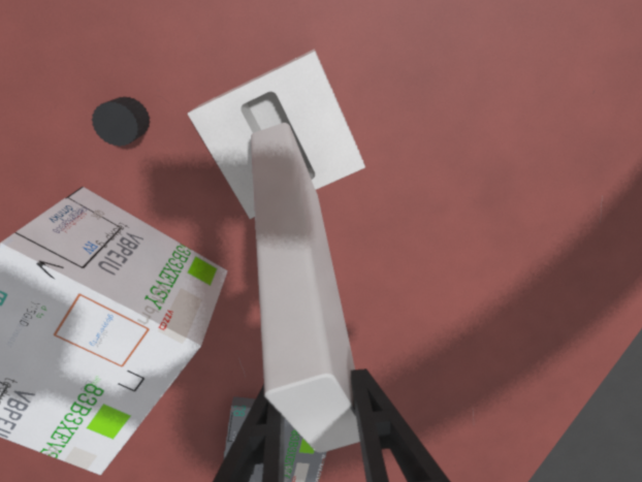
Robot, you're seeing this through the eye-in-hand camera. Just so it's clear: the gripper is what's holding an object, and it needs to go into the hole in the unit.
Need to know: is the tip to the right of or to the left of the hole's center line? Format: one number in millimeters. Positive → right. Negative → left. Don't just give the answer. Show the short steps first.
Tip at (286,168), hole at (279,143)
Gap along the axis ≈ 12.4 mm
Pushed straight in, it lands at (287,160)
Its miss has a component of 7.3 px right
Scale that way ≈ 2.24 px/mm
Offset = 7.3 / 2.24 = 3.3 mm
Answer: +3.3
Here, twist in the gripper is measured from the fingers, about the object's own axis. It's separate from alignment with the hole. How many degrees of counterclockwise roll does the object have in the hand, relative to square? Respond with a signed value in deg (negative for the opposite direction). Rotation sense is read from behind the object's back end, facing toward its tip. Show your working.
Across its tip, its midline runs from (269,173) to (303,162)
Square in the fingers, that would run from (268,169) to (304,166)
So it's rolled about 15° counterclockwise
Answer: +15
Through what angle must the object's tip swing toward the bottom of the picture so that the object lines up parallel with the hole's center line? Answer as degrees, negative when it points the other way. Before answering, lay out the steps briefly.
Tip at (286,168)
50 mm back along its center line: (298,250)
If it were straight, that would be at (277,211)
The difference has a component of 43.1 px toward the bottom of the picture
At about 2.68 px/mm, that's 43.1 / 2.68 = 16.1 mm
Its back end leans asin(16.1 / 50) = 19° that way, so its tip points toward the top of the picture
Answer: +19
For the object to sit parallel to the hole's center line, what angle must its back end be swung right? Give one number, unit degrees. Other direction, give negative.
-7
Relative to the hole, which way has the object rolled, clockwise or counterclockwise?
Clockwise
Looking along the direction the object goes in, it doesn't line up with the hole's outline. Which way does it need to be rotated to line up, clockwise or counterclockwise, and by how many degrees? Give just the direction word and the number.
counterclockwise 7
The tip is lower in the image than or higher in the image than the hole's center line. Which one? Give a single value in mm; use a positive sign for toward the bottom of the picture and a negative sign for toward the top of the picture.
+7.9
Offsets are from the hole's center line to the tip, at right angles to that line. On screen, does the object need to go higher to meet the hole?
Yes
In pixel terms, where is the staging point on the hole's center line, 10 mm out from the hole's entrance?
(277,148)
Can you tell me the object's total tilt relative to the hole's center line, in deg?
20°
